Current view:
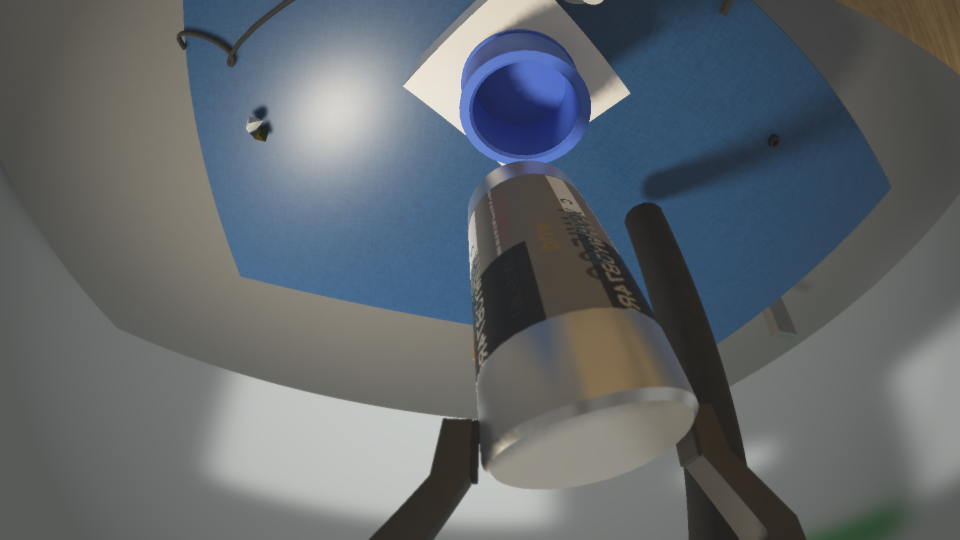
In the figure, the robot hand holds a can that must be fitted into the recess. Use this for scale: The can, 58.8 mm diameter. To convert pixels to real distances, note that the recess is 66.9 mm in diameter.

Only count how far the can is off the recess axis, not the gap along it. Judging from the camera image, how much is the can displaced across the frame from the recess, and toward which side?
9.4 mm toward the left

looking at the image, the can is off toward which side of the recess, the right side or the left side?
the left side

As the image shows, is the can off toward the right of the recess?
No

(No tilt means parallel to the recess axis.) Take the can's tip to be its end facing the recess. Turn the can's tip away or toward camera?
toward

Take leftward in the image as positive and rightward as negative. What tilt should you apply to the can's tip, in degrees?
-7°

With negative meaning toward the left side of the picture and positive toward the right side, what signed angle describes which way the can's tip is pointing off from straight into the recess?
-7°

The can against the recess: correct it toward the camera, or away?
toward the camera

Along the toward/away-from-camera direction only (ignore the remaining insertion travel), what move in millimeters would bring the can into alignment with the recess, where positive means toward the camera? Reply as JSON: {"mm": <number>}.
{"mm": 23.8}

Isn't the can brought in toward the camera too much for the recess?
No
